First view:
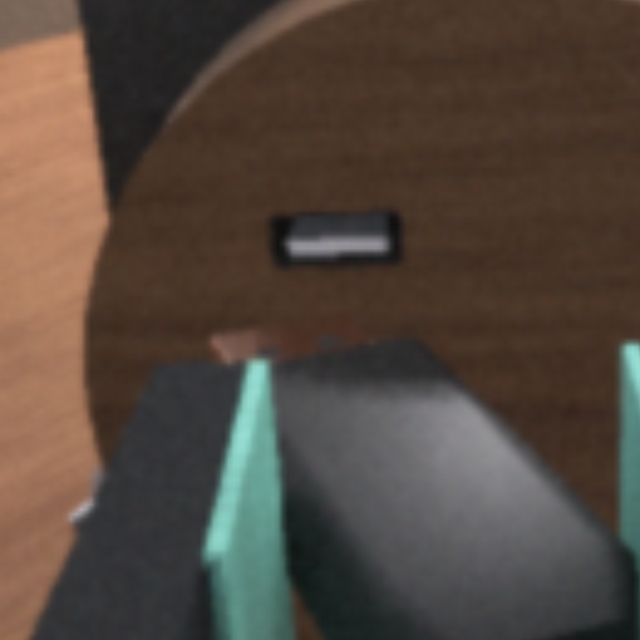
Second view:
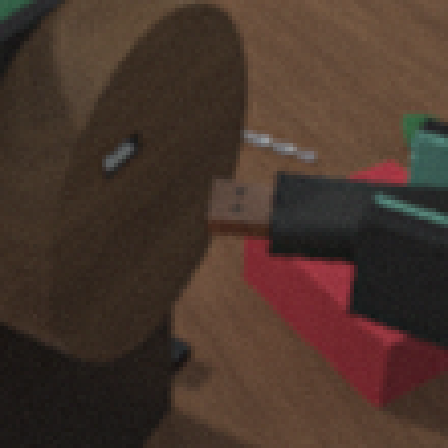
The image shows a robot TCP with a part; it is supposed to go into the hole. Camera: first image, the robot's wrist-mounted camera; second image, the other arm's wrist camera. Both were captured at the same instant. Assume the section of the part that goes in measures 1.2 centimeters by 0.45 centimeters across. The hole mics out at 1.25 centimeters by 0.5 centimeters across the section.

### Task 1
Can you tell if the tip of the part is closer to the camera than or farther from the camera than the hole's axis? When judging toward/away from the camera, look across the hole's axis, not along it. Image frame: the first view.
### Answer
farther
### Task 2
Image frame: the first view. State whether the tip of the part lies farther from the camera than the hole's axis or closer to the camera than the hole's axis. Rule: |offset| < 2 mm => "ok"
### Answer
farther
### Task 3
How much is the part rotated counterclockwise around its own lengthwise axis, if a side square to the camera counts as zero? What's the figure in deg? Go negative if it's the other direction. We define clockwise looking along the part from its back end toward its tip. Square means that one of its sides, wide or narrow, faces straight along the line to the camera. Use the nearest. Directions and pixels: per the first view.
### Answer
-29.7
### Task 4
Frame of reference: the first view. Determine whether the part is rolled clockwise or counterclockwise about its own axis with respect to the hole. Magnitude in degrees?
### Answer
0.0 degrees
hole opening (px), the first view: (336, 239)
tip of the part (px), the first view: (281, 347)
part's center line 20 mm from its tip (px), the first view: (357, 444)
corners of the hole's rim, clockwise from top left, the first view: (271, 217), (397, 213), (400, 261), (275, 265)
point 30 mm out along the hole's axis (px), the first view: (308, 362)
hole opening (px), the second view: (122, 155)
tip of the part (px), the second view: (209, 206)
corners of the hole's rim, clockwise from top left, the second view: (105, 160), (139, 130), (139, 150), (106, 180)
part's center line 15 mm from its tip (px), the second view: (286, 214)
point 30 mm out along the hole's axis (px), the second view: (254, 202)
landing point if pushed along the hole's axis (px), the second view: (114, 171)
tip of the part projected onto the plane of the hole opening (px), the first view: (304, 259)
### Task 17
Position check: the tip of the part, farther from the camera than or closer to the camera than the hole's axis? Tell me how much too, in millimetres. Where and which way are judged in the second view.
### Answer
1.2 mm closer
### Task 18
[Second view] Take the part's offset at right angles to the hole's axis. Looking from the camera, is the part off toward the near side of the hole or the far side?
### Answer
Near side
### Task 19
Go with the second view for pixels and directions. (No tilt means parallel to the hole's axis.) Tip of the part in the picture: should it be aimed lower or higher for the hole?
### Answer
higher
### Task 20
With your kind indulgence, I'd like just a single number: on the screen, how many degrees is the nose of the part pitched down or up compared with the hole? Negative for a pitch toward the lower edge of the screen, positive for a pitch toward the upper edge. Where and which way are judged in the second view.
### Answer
-13.8°
